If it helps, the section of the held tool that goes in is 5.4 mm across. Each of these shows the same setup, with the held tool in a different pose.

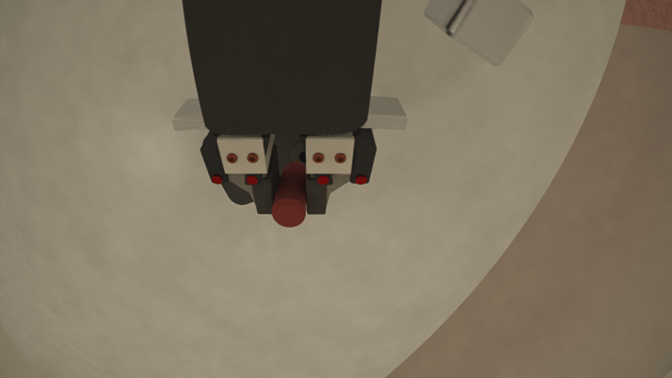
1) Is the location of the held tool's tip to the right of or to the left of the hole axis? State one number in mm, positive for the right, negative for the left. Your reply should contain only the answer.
-4.5
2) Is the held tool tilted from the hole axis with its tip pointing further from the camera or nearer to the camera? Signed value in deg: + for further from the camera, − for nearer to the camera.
0
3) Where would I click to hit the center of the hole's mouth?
[305, 157]
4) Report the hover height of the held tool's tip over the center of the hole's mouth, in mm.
10.5 mm

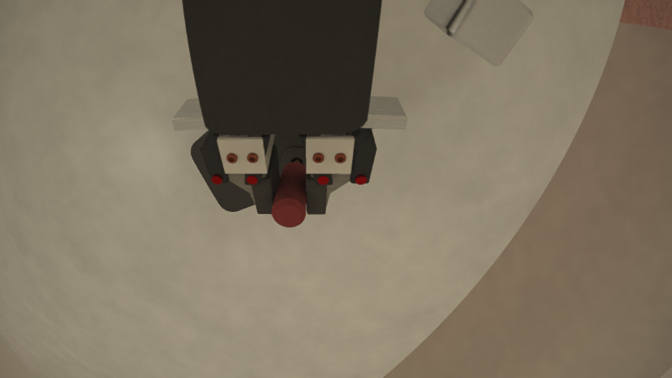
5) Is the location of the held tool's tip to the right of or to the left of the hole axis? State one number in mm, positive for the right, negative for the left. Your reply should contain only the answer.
0.3
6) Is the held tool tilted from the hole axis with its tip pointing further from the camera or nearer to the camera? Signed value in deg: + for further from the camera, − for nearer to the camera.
0
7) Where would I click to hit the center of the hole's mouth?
[296, 163]
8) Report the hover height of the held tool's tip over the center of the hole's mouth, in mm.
3.1 mm

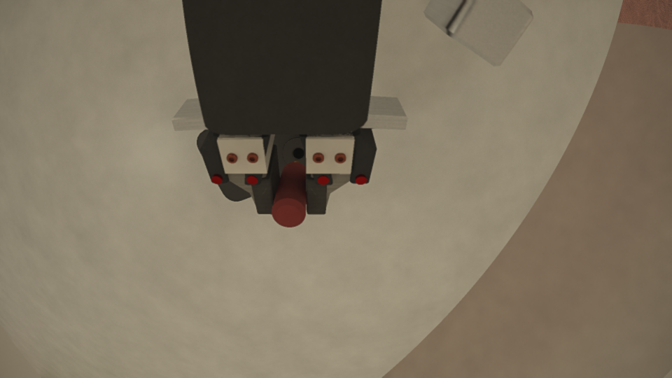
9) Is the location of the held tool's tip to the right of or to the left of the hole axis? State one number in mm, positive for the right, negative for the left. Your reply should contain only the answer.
0.0
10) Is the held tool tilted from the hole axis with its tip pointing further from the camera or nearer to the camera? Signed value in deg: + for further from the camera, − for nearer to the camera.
0
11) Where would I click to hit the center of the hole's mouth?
[298, 153]
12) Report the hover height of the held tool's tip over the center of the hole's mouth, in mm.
11.4 mm

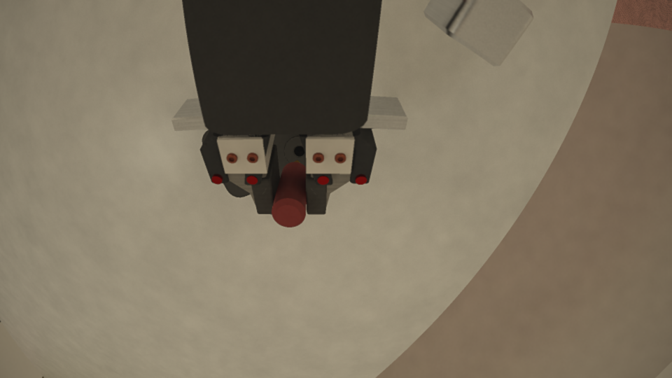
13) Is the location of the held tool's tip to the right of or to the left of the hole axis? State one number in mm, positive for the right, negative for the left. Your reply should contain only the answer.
-0.3
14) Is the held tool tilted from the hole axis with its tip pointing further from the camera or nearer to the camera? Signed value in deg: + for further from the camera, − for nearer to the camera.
0
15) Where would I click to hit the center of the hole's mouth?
[299, 151]
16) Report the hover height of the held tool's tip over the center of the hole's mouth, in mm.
20.9 mm

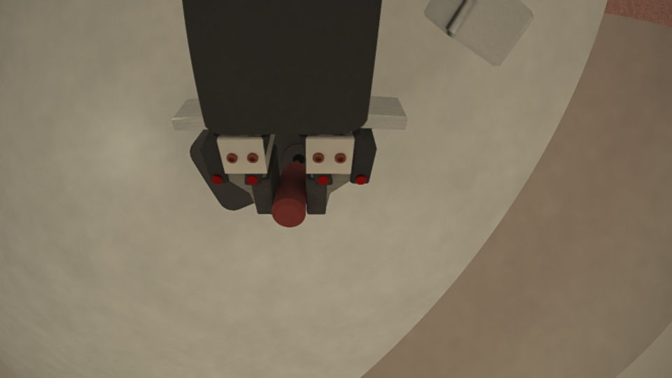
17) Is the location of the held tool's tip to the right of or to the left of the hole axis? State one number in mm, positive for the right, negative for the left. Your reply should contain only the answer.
-0.9
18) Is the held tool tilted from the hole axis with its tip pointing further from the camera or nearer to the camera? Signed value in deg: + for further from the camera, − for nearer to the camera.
4
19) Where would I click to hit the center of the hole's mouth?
[298, 160]
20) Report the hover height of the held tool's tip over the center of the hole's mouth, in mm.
5.0 mm

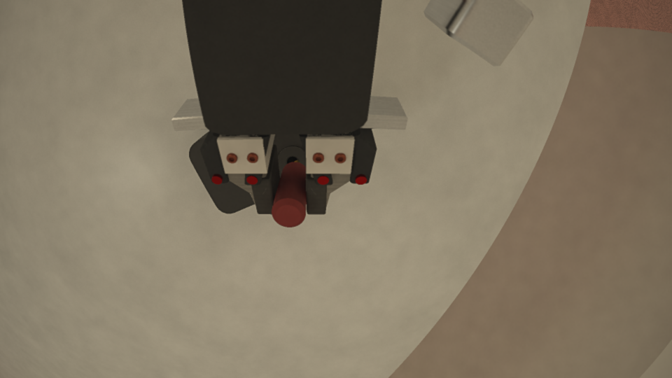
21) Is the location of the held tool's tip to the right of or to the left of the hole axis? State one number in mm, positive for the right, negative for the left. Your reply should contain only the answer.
3.1
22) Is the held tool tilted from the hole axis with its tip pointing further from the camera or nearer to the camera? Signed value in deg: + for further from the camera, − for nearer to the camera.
-4
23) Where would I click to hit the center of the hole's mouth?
[292, 162]
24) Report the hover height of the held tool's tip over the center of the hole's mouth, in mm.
11.7 mm

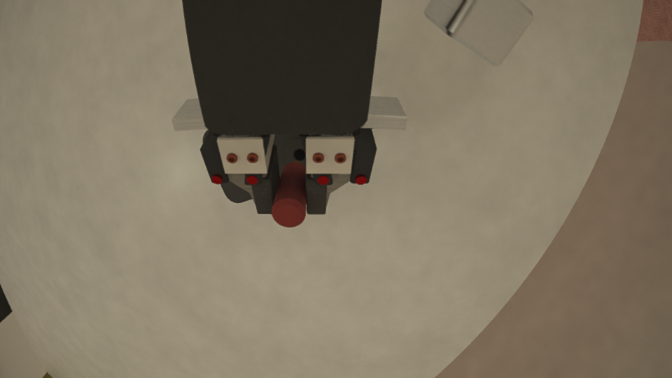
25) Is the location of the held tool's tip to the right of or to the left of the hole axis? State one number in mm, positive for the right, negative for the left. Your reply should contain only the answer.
0.1
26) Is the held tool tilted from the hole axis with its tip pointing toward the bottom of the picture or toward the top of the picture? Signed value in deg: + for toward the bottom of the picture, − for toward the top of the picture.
-7
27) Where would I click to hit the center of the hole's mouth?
[299, 155]
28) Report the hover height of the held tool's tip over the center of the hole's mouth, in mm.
7.2 mm

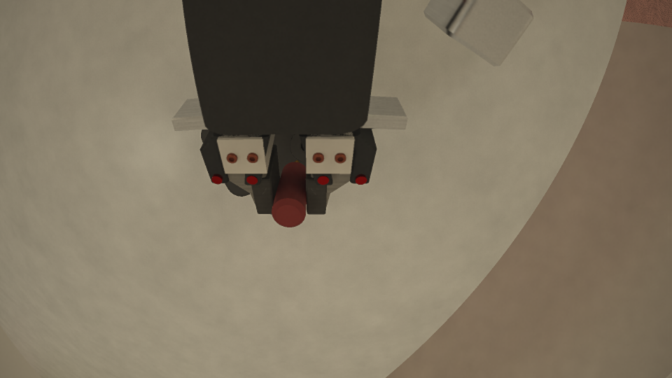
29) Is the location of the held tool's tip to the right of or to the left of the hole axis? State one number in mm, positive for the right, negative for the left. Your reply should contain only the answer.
-4.4
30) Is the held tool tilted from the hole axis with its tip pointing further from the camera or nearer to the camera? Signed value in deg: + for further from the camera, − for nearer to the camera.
0
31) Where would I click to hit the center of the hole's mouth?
[306, 146]
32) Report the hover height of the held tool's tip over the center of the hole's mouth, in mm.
7.8 mm
